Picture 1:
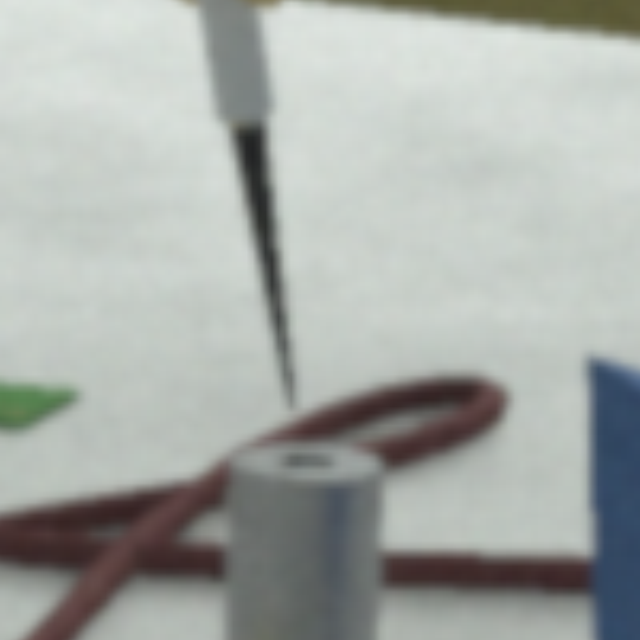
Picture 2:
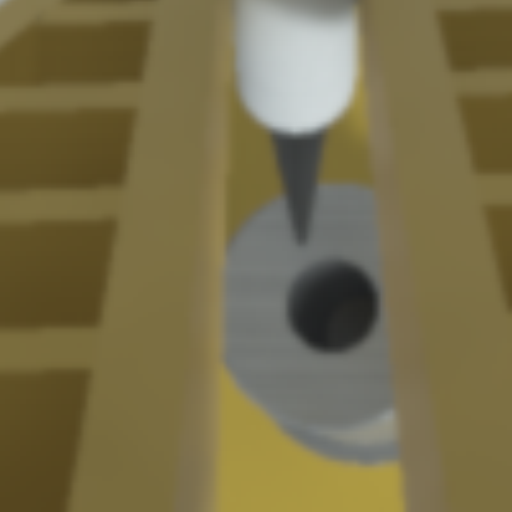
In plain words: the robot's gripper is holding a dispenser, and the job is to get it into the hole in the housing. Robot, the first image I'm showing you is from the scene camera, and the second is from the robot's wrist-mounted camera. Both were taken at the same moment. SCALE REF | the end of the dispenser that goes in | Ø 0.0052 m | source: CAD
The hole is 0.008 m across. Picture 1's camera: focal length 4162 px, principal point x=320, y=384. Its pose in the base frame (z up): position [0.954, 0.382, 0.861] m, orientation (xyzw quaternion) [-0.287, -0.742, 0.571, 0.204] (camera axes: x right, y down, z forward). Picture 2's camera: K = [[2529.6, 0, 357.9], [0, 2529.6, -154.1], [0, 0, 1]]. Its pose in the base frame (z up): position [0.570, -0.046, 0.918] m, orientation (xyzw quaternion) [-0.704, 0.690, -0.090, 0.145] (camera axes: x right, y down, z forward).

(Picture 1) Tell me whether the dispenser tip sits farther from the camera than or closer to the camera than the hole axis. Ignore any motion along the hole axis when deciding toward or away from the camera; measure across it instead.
closer

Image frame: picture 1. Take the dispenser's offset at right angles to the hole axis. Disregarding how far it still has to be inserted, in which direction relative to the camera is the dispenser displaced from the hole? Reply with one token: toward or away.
toward

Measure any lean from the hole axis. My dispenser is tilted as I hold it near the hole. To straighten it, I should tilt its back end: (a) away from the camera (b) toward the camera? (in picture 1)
a

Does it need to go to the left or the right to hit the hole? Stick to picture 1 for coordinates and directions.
right
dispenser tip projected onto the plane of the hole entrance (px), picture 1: x=290, y=469
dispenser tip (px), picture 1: x=292, y=407
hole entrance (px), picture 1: x=307, y=461
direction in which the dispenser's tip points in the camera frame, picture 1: [0.15, 0.95, 0.26]

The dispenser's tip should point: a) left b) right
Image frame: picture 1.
a

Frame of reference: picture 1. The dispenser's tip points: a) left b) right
b
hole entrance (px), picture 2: x=332, y=305
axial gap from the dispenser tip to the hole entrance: 8.5 mm
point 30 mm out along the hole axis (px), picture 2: x=298, y=274
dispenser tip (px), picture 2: x=301, y=239
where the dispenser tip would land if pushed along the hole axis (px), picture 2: x=311, y=249

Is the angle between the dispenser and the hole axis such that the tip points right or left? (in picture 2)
left
